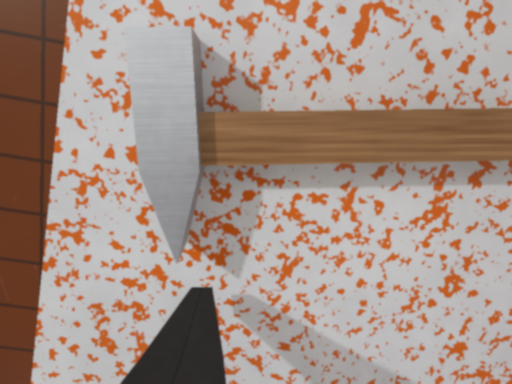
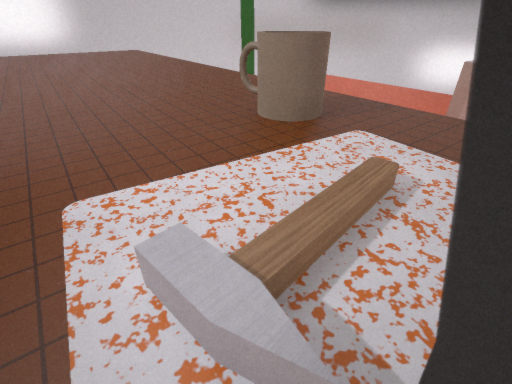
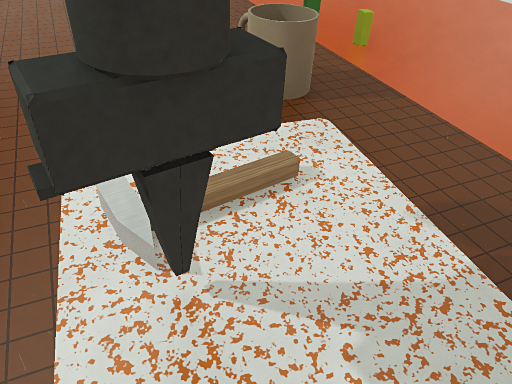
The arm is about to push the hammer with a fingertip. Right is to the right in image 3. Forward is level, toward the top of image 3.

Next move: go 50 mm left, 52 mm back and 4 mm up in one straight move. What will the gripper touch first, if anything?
Nothing
